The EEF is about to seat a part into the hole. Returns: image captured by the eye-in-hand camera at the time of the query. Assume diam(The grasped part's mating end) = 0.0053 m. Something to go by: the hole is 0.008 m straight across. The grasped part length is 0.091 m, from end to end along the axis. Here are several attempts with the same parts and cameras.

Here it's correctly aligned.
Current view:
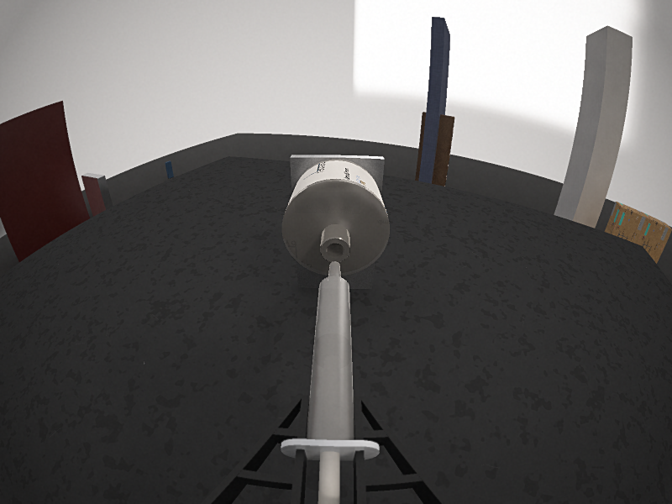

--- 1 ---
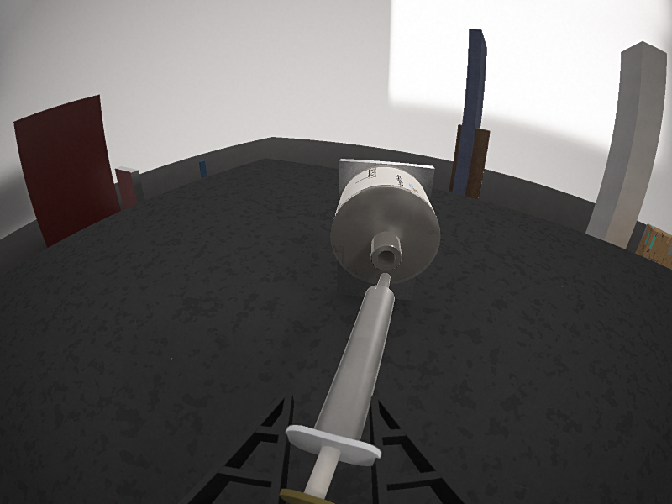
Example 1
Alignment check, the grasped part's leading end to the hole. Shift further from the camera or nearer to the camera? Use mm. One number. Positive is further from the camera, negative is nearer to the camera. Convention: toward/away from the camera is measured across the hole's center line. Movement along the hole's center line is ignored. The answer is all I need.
-4
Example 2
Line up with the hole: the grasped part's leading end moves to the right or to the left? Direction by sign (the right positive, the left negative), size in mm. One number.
+1
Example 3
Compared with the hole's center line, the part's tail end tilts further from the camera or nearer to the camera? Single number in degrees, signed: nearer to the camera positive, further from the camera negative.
+3
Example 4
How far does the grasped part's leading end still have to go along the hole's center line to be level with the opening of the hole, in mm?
8 mm

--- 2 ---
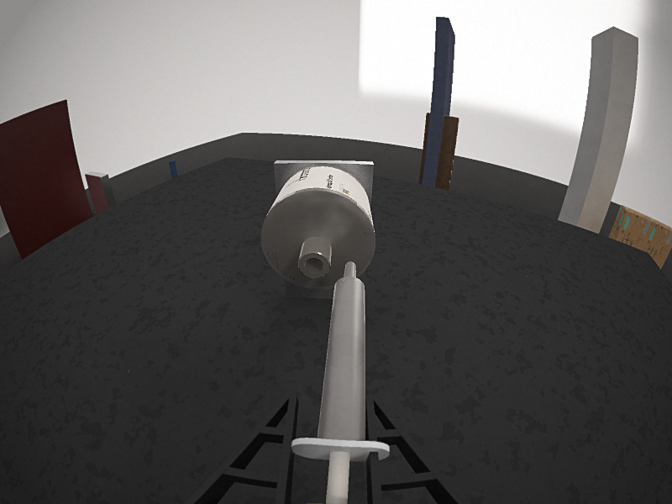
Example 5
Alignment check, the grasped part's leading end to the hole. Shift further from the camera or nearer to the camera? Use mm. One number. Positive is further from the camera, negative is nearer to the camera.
+1
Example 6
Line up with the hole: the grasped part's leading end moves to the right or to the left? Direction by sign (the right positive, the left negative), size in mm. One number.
-15
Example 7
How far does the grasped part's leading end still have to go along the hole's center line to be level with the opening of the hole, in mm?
0 mm

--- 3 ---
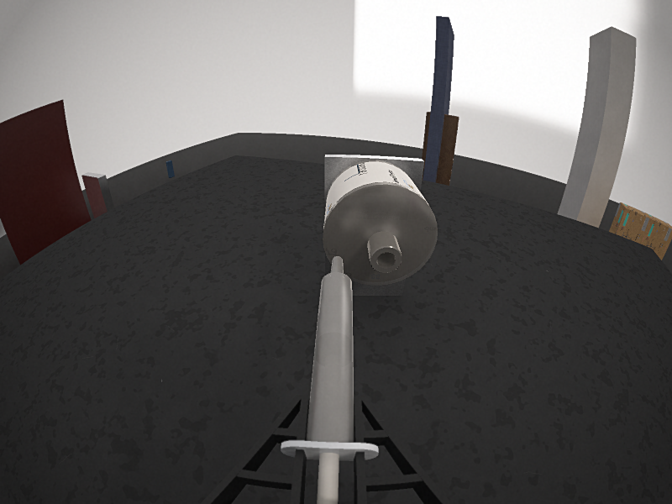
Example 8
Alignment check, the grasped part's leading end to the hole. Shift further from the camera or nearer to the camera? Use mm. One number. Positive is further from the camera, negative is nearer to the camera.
+3
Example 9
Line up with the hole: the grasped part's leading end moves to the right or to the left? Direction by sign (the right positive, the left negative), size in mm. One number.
+20
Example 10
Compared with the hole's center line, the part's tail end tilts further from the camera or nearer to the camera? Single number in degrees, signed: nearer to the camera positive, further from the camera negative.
-2
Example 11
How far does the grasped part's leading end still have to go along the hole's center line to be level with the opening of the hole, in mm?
0 mm

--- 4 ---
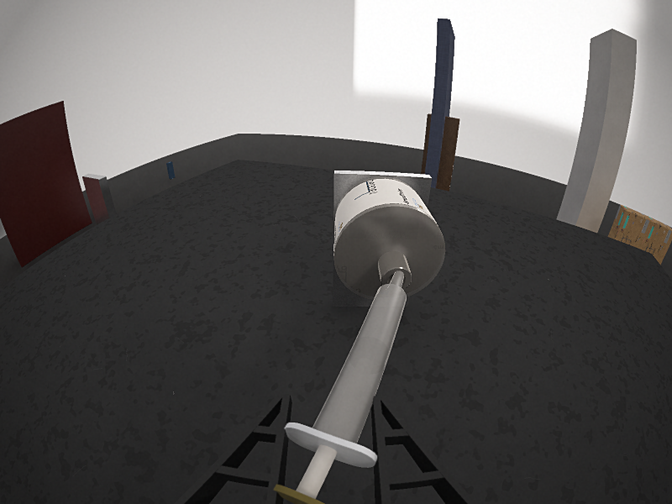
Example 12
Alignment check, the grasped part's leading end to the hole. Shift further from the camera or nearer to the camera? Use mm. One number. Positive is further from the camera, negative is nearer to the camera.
+4
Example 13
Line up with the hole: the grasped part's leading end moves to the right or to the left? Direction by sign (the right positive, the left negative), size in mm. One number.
-2
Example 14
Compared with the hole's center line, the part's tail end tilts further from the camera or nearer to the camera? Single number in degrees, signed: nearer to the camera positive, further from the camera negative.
+9
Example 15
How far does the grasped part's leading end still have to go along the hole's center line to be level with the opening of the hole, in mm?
2 mm

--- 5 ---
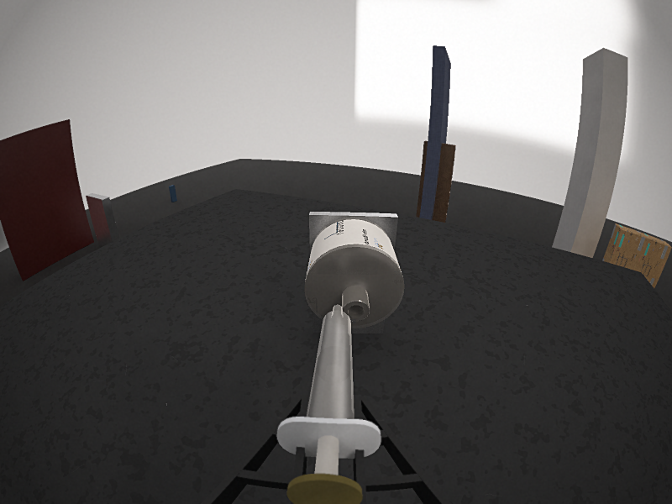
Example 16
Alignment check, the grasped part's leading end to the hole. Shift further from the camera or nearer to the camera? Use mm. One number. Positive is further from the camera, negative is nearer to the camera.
+9
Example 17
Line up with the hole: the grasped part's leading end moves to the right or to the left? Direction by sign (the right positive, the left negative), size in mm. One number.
+9
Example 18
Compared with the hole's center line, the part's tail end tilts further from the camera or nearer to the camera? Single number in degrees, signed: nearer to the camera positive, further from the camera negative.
+16
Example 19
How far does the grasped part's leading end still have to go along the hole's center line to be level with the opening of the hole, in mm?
8 mm

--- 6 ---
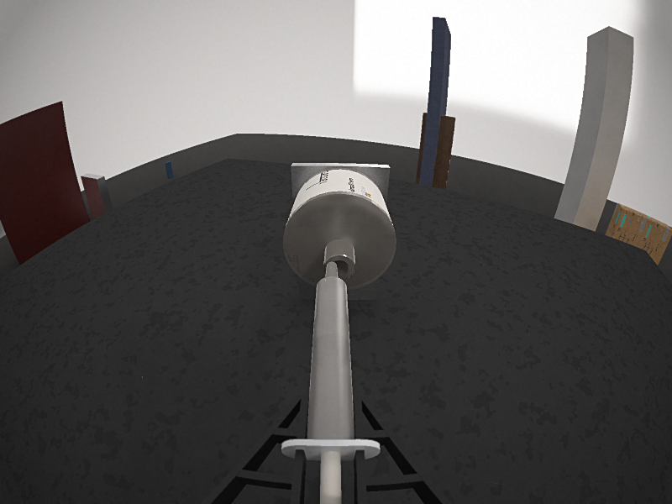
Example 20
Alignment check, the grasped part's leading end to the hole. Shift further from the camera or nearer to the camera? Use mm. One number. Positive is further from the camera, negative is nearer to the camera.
+2
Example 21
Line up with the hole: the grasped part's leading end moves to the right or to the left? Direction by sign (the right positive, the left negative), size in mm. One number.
+3
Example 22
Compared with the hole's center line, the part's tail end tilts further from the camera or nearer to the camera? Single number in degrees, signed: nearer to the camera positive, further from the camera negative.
0
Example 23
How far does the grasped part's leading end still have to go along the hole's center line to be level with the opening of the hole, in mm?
2 mm

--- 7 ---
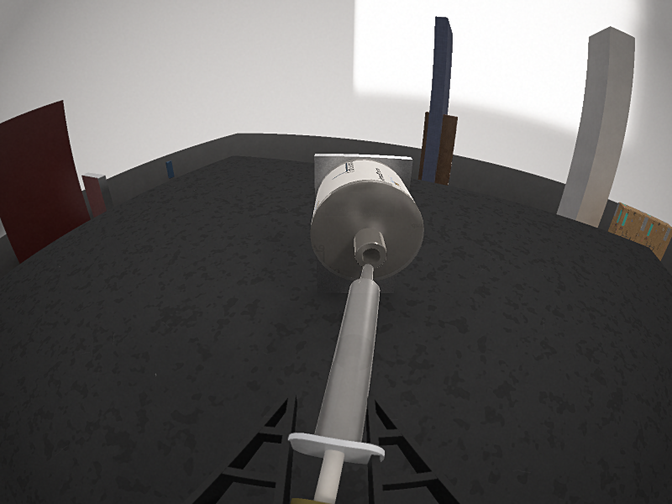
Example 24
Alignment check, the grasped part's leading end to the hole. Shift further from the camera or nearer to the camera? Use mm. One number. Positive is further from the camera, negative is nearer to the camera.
-3
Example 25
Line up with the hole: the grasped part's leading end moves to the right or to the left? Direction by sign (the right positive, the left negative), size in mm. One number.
+2
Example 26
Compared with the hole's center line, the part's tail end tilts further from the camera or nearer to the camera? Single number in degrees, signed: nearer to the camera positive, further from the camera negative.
+2
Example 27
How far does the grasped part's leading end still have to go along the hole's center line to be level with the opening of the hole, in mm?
4 mm
